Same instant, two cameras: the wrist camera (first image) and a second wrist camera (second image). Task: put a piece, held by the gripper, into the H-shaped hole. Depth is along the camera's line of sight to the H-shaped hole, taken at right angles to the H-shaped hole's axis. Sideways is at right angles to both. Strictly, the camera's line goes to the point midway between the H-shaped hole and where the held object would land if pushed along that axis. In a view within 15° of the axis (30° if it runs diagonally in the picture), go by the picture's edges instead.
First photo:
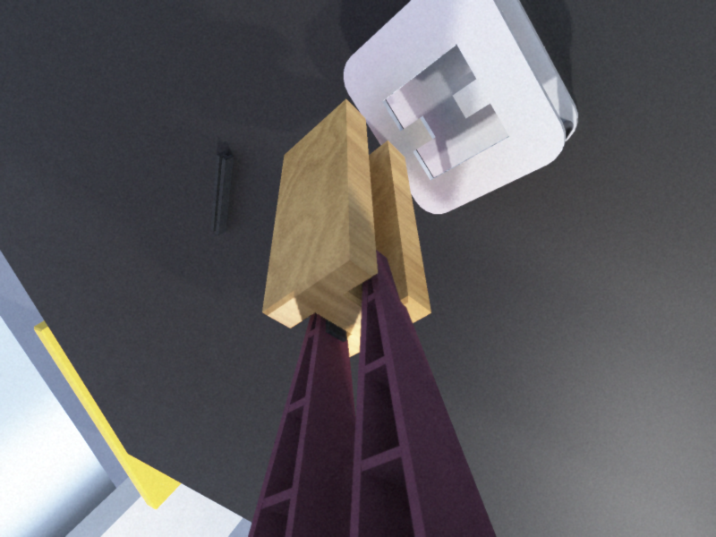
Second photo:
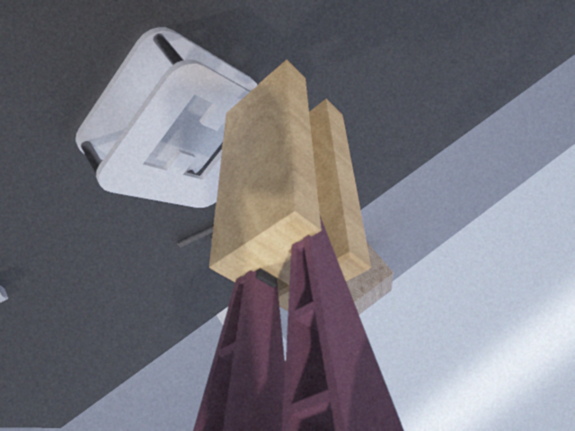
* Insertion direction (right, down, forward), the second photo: [-0.56, -0.70, 0.44]
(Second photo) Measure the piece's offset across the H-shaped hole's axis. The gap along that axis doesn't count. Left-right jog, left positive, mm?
38.3 mm
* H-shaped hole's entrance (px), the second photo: (199,141)
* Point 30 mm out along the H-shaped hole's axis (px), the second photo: (231,185)
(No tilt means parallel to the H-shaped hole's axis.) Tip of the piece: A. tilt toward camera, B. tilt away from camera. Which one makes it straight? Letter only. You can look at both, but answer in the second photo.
A
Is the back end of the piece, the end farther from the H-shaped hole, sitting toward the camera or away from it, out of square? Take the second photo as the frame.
Toward the camera
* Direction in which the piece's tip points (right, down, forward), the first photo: [-0.03, -0.73, 0.69]
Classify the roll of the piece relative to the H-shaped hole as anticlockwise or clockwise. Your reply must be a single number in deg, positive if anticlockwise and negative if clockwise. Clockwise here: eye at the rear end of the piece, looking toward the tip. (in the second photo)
0
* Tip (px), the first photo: (344,154)
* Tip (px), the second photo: (284,112)
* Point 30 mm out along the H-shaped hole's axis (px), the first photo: (409,141)
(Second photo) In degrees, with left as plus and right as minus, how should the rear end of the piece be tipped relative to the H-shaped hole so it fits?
-24°
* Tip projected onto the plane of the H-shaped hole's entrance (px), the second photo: (261,86)
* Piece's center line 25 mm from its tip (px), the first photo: (345,190)
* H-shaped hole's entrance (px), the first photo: (442,118)
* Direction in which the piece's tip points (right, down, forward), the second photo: [-0.03, -0.73, 0.69]
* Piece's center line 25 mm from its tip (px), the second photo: (285,147)
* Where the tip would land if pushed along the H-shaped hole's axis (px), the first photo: (367,140)
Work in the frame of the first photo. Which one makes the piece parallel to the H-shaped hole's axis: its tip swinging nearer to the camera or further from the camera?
Nearer
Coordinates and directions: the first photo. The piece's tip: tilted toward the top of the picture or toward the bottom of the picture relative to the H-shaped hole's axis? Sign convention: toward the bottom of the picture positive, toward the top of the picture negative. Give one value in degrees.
-29
